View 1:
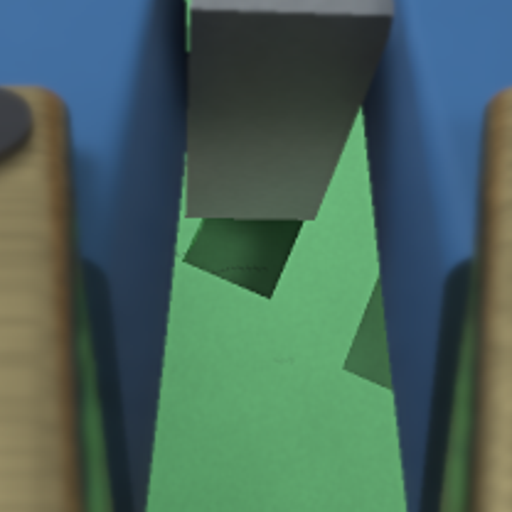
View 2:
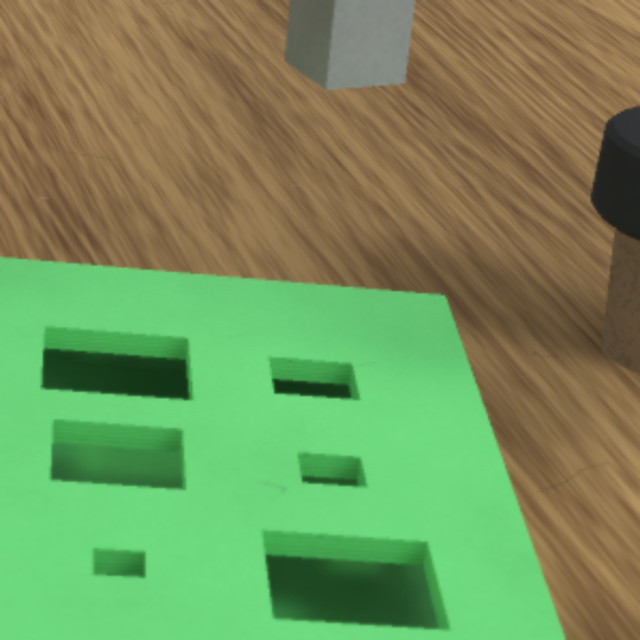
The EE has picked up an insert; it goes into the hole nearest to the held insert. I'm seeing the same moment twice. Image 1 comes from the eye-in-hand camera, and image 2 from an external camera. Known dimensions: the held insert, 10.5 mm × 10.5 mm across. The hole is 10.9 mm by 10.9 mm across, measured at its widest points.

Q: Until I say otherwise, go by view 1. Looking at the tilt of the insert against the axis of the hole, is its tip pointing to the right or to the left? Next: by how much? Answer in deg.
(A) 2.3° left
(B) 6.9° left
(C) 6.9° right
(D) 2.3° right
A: A
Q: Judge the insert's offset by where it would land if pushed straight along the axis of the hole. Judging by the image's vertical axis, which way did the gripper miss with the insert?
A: Down
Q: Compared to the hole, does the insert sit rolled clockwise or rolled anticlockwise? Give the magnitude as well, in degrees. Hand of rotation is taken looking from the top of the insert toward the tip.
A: anticlockwise, 23.2°
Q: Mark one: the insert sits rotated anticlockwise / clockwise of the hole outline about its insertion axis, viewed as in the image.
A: anticlockwise
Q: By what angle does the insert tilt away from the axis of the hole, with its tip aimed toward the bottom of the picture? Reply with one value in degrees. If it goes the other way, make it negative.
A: +0.4
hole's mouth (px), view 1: x=245, y=237
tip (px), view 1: x=250, y=157
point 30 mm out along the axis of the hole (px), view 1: x=250, y=154
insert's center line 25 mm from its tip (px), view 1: x=273, y=31
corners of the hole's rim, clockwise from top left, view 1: x=221, y=177, x=307, y=213, x=270, y=299, x=182, y=261
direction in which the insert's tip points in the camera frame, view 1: [-0.08, 0.42, 0.91]
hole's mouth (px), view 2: x=313, y=378
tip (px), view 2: x=344, y=72
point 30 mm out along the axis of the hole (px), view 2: x=346, y=148
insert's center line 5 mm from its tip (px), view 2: x=348, y=29
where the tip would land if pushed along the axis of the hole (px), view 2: x=303, y=368
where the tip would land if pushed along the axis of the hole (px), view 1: x=244, y=262
